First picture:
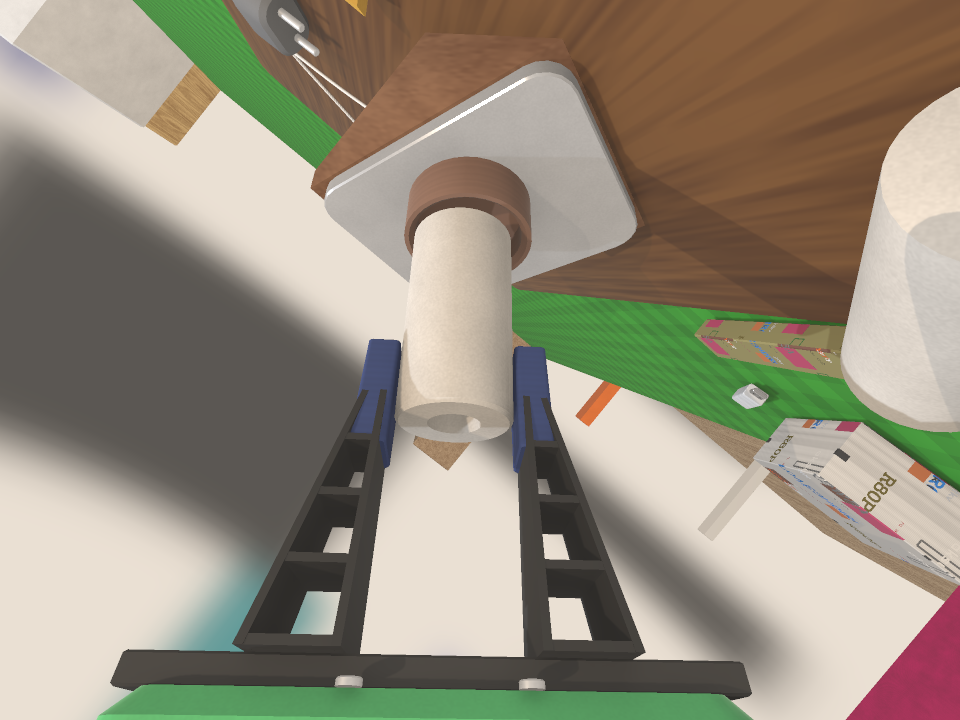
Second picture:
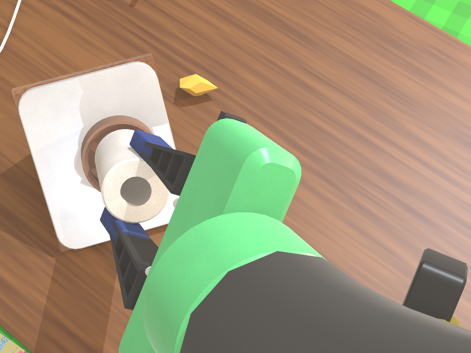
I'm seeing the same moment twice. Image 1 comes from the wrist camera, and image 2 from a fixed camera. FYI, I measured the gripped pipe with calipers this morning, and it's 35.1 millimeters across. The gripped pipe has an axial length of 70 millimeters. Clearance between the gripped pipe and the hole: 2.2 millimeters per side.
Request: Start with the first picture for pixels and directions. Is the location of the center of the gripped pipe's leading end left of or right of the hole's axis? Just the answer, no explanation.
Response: Left

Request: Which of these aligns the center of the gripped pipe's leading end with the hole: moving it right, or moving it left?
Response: Right

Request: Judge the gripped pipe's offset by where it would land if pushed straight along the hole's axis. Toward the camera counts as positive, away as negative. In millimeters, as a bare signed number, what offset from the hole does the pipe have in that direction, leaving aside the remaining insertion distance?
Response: 1

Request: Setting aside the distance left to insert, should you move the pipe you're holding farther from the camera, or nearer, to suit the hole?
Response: Farther

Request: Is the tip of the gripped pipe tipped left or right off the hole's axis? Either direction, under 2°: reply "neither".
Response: neither

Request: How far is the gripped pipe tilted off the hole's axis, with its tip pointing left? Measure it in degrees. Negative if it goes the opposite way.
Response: 0

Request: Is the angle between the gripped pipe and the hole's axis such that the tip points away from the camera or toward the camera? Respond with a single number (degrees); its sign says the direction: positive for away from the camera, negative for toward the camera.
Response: 0
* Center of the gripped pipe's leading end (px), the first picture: [462, 243]
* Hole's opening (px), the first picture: [468, 242]
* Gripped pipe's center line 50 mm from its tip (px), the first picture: [456, 365]
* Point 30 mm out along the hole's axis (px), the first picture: [465, 310]
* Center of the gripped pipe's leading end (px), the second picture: [124, 158]
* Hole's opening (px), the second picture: [121, 159]
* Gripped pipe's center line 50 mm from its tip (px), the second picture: [132, 181]
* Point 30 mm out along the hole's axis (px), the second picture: [126, 173]
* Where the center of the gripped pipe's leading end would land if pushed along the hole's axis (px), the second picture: [124, 157]
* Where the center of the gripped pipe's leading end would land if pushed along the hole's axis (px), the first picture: [462, 240]
